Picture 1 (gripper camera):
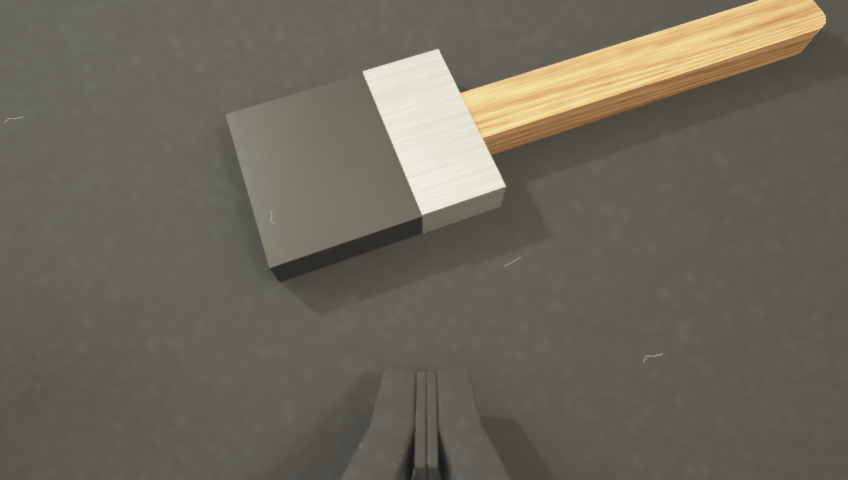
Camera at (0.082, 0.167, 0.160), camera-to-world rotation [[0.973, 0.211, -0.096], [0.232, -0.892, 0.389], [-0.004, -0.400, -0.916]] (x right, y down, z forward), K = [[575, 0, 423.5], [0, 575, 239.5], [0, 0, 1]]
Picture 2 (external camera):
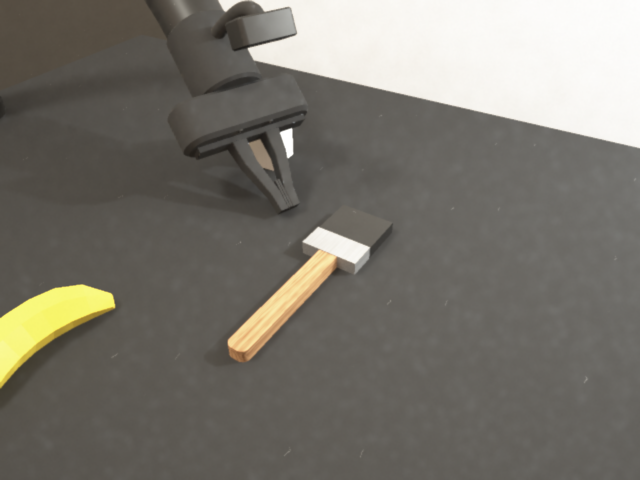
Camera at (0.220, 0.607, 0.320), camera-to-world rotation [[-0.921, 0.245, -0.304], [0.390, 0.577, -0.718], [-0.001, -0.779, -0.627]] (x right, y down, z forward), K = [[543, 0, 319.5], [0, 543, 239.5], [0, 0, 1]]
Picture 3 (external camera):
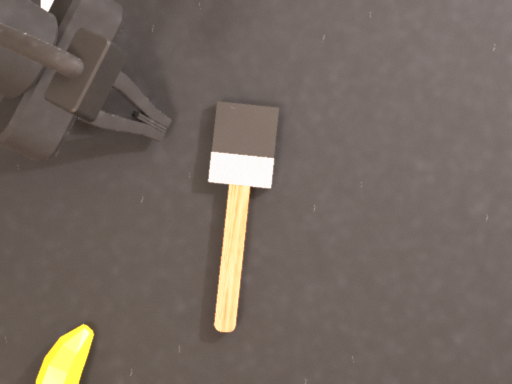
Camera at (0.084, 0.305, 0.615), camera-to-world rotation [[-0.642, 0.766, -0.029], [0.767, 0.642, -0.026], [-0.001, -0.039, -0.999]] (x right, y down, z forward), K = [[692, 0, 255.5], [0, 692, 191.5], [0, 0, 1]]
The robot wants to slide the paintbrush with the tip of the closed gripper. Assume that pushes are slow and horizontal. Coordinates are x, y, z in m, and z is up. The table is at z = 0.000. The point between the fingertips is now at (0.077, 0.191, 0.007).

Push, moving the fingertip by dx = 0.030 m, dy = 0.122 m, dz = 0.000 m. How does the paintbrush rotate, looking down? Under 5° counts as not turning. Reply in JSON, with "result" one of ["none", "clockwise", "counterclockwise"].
{"result": "counterclockwise"}

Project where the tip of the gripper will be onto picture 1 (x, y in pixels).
(594, 54)

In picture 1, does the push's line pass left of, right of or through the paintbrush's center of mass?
Right of it
